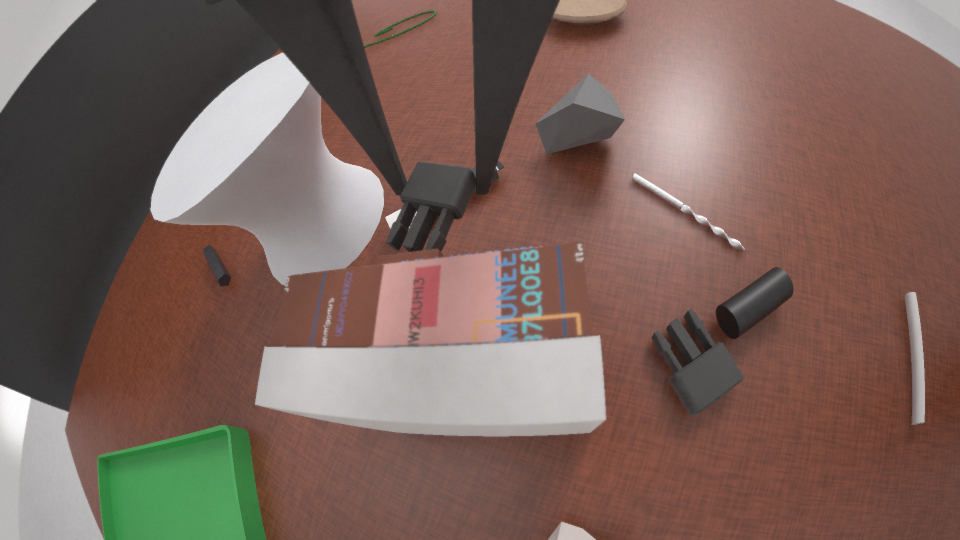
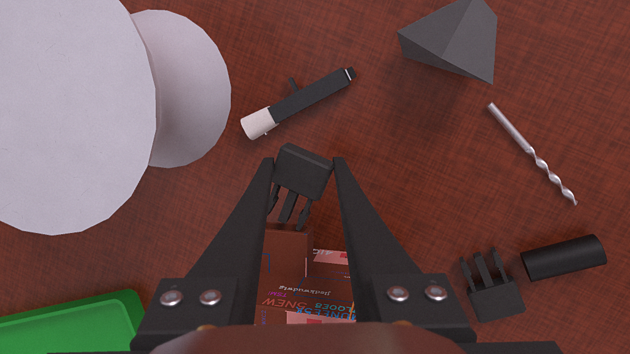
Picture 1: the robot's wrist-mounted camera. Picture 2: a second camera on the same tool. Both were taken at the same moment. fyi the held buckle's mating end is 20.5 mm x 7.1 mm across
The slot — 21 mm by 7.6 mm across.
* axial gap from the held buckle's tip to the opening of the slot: 4 mm
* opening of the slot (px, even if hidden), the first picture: [410, 261]
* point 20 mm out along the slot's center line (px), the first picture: [416, 213]
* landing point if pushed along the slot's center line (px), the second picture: [283, 227]
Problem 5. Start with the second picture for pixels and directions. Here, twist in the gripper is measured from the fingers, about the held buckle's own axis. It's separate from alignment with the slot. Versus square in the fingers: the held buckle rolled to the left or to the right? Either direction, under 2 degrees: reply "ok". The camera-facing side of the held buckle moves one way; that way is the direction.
left
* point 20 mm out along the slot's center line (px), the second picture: [284, 185]
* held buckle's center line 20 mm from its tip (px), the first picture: [432, 202]
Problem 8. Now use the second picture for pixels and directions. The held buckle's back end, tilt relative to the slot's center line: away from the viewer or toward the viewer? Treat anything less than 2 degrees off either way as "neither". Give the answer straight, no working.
toward
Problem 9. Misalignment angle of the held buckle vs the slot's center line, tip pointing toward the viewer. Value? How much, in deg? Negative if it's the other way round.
-12.4
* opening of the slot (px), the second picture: [284, 227]
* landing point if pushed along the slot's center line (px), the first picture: [409, 260]
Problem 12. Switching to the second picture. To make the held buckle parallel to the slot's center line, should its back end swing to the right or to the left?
left
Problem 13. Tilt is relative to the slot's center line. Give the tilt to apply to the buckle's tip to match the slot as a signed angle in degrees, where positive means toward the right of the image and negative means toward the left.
+18.3°
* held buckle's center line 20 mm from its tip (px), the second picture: [297, 182]
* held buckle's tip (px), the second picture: [283, 219]
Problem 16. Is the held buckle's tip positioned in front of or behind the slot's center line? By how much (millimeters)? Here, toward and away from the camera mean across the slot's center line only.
0 mm
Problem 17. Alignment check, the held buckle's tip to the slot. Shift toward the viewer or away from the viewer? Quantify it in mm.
0 mm
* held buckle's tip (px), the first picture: [410, 251]
